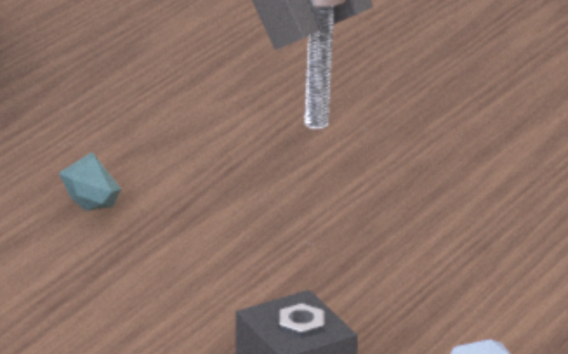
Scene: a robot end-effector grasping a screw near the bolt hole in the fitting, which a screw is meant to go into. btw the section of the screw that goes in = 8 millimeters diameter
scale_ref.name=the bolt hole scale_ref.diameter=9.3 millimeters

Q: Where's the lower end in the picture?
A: (316, 124)
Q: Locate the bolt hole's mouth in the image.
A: (301, 316)
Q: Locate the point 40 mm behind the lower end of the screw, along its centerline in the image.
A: (321, 7)
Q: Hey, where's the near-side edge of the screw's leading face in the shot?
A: (316, 129)
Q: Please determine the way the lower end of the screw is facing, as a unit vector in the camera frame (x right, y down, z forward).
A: [0.01, 0.82, 0.57]
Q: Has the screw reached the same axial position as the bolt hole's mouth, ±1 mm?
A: No
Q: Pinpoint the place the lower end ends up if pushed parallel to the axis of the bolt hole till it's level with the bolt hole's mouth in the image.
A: (311, 313)
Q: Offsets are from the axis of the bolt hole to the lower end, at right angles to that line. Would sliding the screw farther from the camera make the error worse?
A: Yes
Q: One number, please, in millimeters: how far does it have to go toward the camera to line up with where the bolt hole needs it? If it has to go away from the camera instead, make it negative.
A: +2 mm
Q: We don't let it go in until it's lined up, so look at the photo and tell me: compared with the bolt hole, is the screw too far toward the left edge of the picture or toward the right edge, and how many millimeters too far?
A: Toward the right edge, 3 mm
